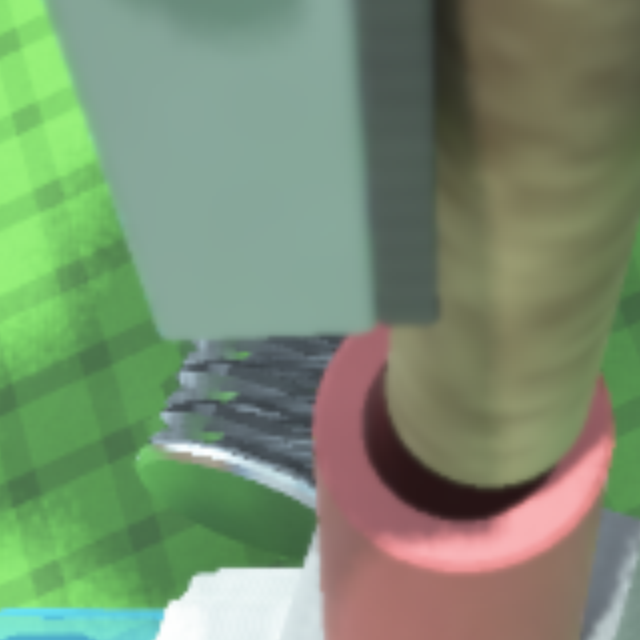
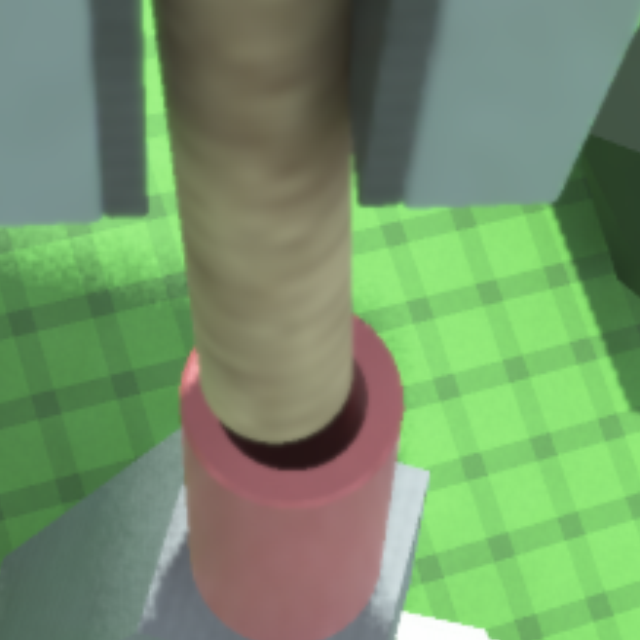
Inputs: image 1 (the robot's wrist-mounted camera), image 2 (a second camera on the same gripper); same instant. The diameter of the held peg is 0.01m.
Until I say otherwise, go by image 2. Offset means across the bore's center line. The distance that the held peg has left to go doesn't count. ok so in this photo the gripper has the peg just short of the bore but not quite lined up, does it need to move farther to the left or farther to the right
farther to the right
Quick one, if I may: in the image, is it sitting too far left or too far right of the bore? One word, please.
left
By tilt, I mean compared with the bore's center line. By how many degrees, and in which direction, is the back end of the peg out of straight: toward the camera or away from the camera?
1.7°, away from the camera
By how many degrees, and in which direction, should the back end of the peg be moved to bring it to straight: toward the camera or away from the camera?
1.7°, toward the camera
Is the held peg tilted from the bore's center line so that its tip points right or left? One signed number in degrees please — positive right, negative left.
2.0
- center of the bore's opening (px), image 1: (463, 423)
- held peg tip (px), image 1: (488, 386)
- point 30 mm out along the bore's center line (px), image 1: (478, 178)
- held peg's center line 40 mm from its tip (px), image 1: (550, 49)
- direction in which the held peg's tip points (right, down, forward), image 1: [-0.07, 0.43, 0.90]
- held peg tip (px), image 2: (275, 369)
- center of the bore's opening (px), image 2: (291, 397)
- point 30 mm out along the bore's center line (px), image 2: (298, 210)
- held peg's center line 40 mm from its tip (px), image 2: (256, 66)
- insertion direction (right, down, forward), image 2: [0.01, 0.50, 0.86]
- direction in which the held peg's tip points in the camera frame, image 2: [0.05, 0.53, 0.85]
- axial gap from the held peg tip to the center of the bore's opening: 5 mm
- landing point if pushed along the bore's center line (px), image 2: (275, 397)
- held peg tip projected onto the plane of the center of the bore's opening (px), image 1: (485, 423)
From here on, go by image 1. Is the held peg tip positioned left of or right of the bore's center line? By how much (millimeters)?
right, 1 mm
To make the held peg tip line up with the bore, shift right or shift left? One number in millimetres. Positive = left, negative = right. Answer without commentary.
1
